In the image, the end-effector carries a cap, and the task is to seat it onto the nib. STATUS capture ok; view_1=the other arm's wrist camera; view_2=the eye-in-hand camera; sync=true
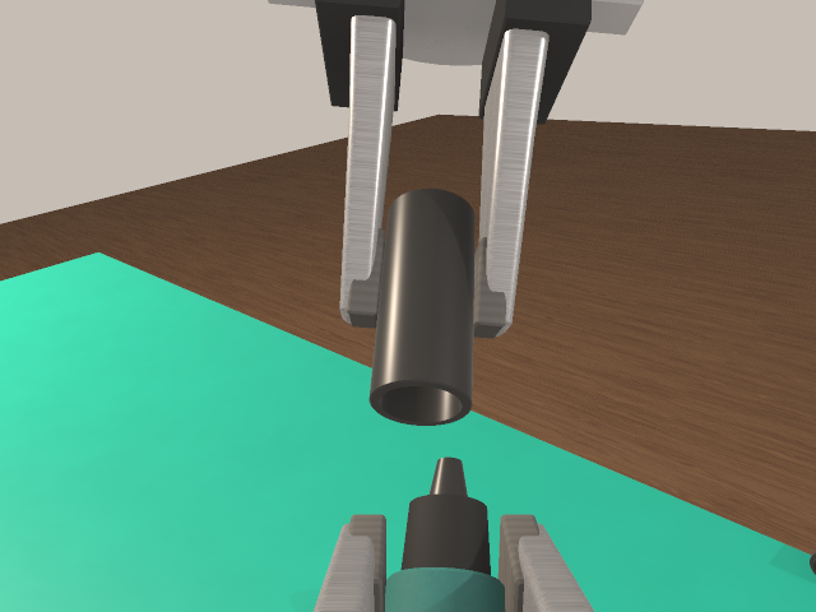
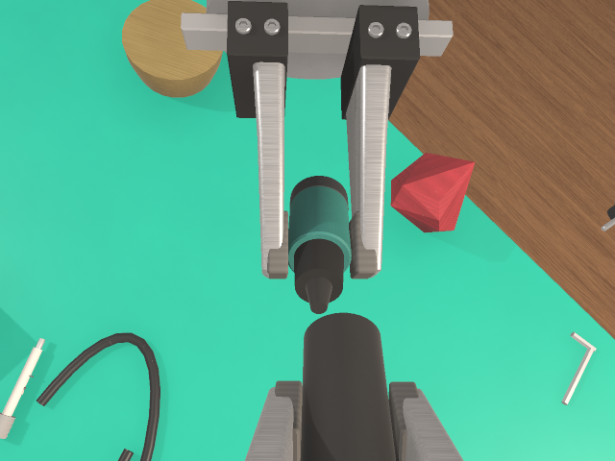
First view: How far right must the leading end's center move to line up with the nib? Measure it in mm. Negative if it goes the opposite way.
6

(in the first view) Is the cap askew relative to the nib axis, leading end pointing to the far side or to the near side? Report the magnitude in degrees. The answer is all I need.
0°

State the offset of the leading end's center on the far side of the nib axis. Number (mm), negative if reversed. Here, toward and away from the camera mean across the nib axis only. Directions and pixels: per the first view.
0

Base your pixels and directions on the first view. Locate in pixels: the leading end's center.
(420,405)

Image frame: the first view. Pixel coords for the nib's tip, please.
(449,461)

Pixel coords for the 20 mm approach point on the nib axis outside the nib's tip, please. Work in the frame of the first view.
(453,365)

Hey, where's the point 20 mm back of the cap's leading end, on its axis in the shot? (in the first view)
(425,316)

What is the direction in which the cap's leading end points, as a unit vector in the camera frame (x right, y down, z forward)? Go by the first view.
[-0.06, 0.83, -0.55]

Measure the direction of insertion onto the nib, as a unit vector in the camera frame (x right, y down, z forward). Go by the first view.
[-0.06, 0.83, -0.55]

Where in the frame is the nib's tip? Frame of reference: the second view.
(318,308)

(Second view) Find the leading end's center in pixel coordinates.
(342,339)

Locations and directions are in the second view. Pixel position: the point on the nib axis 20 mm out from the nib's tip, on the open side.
(318,367)

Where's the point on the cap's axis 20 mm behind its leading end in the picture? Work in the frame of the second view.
(345,406)

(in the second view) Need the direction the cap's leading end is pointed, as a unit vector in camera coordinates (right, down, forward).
[0.01, -0.60, 0.80]

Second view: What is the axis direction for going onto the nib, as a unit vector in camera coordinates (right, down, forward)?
[0.02, -0.60, 0.80]

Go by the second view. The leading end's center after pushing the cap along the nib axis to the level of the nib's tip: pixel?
(340,308)

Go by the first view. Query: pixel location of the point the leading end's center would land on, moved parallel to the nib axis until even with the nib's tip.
(417,459)
